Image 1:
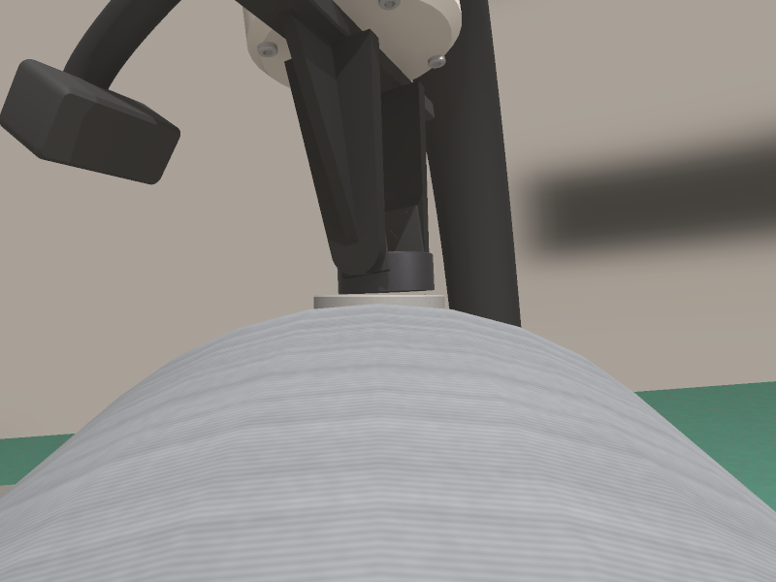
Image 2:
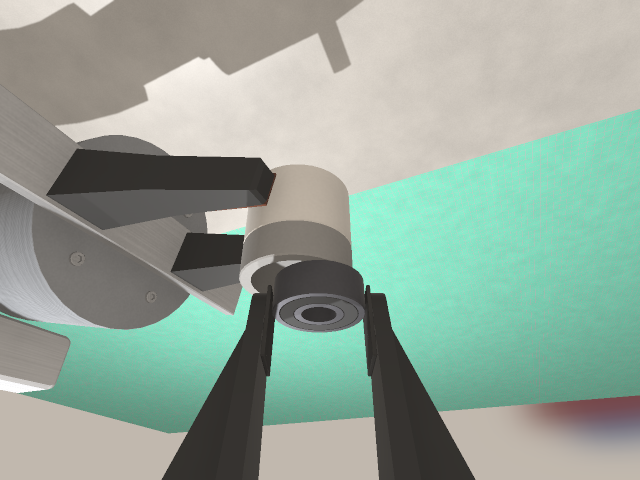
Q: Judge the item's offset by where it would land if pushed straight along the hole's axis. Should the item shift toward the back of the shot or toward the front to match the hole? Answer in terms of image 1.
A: Toward the front
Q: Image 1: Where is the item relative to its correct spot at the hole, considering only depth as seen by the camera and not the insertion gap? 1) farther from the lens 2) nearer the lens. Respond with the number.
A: 1
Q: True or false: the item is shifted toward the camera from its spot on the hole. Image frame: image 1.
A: False
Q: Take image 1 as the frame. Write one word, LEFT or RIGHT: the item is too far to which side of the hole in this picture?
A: RIGHT
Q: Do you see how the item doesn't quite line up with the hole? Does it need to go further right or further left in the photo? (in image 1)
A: It needs to go further left.
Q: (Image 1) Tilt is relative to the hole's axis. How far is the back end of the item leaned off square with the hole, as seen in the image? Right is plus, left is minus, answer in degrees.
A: -2°
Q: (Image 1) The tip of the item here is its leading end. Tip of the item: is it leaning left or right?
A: Right.
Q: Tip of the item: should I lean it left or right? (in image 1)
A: Left.
